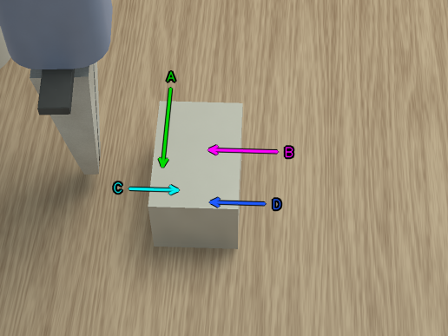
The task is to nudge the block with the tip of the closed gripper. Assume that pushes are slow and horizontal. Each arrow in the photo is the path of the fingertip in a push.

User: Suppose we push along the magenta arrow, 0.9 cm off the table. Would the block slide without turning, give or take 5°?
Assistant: No.
